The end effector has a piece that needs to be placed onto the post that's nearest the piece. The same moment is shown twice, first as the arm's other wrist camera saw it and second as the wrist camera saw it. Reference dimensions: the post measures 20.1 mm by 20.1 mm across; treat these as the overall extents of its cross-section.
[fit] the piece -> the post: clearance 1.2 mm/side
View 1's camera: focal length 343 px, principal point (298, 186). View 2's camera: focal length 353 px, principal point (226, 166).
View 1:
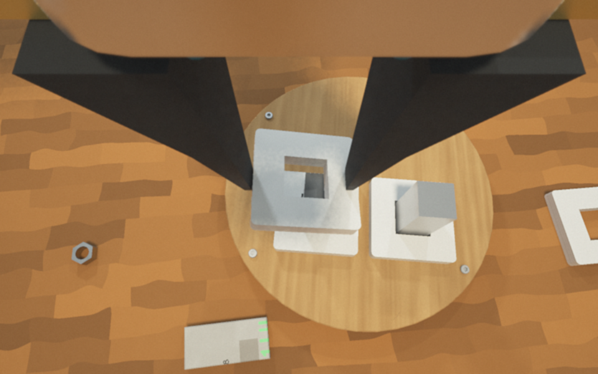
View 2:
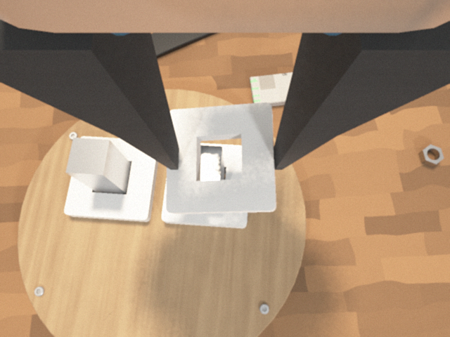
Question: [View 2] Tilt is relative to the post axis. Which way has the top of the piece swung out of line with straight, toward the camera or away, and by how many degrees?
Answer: Toward the camera, 4°

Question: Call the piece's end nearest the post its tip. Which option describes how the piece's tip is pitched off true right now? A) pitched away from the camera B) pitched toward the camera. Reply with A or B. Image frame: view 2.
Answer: A

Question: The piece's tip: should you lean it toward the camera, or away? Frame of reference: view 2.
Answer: toward

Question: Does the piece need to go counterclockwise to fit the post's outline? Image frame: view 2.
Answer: No

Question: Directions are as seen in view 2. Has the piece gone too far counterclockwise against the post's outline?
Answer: Yes

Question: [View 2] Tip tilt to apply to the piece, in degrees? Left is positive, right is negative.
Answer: +10°

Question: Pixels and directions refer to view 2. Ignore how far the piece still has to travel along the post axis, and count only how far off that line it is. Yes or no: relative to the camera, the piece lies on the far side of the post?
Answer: No

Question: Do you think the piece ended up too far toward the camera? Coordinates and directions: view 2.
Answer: Yes

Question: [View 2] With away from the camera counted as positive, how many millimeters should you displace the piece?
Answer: 3.3 mm

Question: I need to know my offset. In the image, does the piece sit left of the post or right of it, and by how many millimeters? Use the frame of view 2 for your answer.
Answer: Right of it, 10.4 mm
